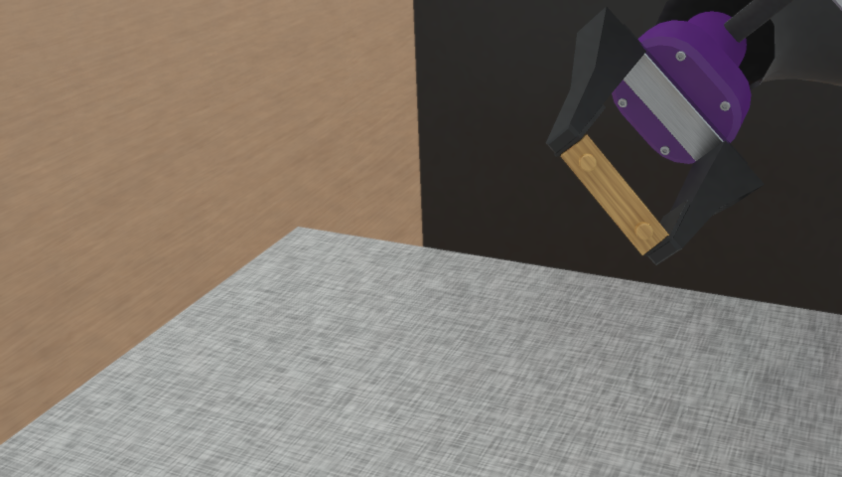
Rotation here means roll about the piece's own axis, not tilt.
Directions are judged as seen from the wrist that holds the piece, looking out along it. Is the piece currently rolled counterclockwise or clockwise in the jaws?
Counterclockwise

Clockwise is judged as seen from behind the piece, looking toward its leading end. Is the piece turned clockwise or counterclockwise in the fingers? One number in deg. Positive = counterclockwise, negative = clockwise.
3

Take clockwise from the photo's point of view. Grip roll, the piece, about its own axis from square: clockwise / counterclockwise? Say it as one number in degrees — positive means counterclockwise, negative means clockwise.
-3
